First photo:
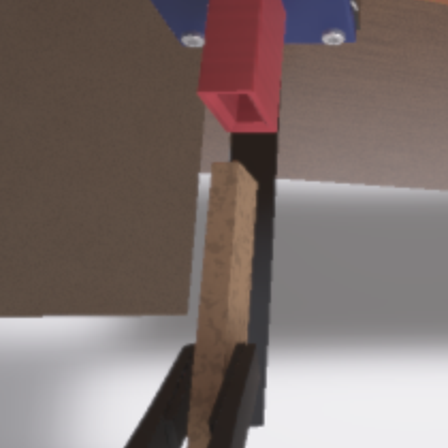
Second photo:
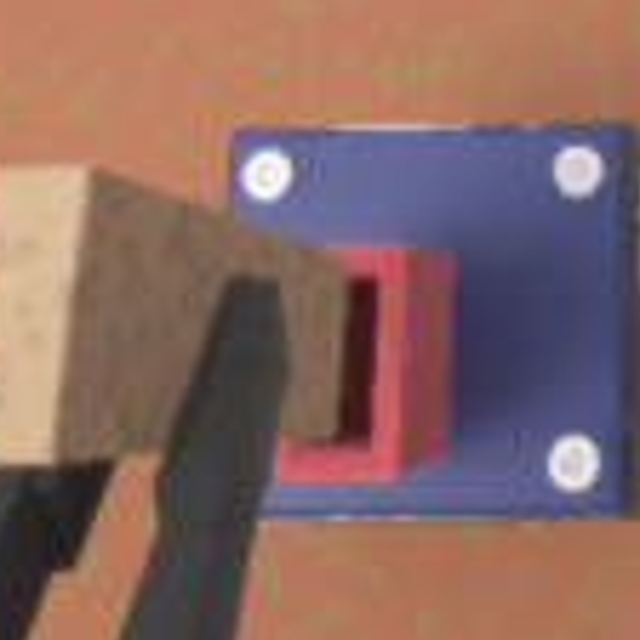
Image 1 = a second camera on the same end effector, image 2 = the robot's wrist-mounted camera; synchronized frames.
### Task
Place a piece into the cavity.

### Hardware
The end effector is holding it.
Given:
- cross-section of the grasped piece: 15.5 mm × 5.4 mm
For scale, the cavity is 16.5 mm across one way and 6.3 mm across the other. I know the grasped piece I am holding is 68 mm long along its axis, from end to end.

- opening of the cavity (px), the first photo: (239, 113)
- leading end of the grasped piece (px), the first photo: (235, 172)
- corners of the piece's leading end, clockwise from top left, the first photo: (211, 161), (239, 161), (257, 181), (232, 182)
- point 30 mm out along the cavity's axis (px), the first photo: (225, 251)
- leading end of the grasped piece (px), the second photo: (313, 345)
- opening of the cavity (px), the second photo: (341, 361)
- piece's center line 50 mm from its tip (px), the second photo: (131, 323)
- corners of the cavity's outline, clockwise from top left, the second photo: (315, 274), (378, 273), (369, 451), (304, 451)
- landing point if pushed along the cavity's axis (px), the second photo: (343, 344)
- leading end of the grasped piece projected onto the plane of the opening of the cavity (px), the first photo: (241, 116)
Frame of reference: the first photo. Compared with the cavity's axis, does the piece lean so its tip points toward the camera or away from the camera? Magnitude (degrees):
toward, 1.9 deg
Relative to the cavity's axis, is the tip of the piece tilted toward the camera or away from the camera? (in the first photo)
toward
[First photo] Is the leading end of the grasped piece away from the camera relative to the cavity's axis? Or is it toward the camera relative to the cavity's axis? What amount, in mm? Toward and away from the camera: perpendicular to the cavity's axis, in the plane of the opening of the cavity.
away, 2 mm
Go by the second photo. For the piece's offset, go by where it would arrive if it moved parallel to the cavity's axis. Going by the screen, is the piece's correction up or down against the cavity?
The correction is down on the screen.
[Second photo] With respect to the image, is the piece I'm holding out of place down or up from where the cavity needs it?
up
